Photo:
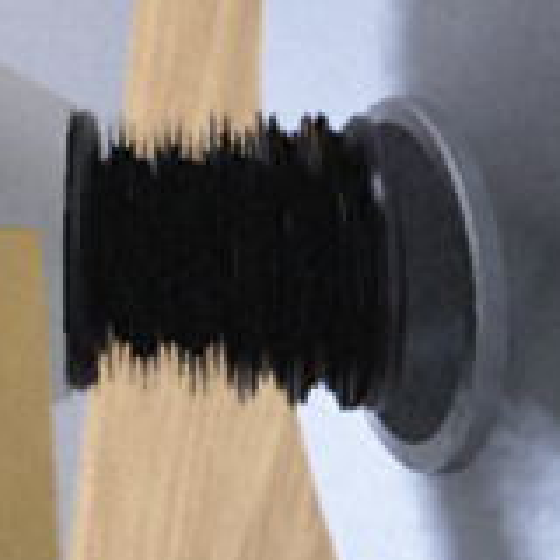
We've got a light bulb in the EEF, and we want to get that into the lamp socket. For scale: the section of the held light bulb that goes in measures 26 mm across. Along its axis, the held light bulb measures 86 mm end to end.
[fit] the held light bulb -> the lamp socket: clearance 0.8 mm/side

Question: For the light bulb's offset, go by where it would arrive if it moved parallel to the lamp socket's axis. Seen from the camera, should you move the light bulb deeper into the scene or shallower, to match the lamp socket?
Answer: Deeper

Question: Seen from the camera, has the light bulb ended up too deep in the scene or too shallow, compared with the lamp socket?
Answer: Too shallow

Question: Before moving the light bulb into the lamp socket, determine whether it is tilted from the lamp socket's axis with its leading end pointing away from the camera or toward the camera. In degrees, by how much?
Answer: 11 degrees toward

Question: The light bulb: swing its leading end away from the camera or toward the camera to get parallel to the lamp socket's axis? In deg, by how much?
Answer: 11 degrees away

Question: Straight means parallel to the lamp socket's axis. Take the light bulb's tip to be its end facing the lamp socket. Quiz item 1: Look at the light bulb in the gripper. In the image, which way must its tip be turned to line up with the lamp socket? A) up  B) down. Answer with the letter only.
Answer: A

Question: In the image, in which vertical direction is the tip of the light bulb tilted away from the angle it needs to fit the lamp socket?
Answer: Down
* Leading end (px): [376, 259]
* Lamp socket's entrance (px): [391, 277]
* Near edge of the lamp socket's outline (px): [463, 279]
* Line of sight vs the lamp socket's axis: 68 degrees
